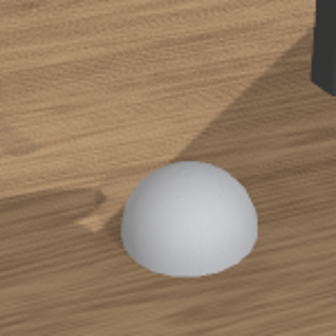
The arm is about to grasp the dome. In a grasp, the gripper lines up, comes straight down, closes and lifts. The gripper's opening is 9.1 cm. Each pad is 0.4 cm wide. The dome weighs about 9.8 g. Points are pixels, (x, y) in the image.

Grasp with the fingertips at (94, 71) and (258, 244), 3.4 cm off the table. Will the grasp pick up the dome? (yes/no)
no
